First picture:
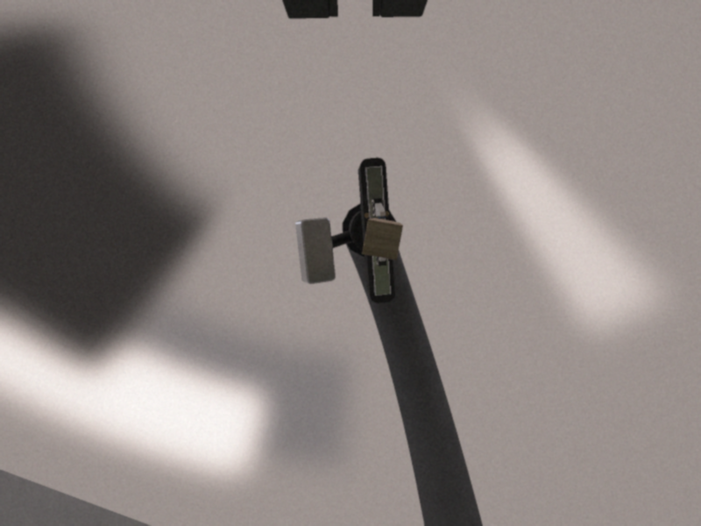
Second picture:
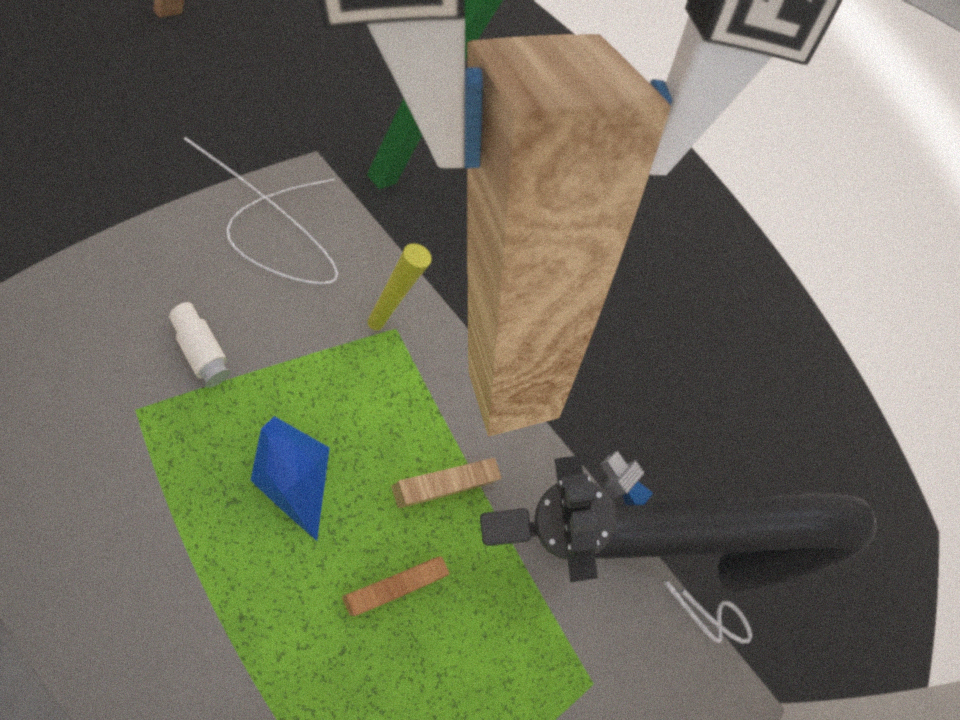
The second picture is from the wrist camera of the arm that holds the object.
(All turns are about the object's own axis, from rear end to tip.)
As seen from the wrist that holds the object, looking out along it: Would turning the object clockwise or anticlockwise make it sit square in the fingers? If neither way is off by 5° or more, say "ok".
Clockwise
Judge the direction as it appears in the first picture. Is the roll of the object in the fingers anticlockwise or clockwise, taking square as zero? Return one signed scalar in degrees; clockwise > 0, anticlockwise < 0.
14
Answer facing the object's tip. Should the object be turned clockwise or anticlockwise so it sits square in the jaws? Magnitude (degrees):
Anticlockwise, 14°
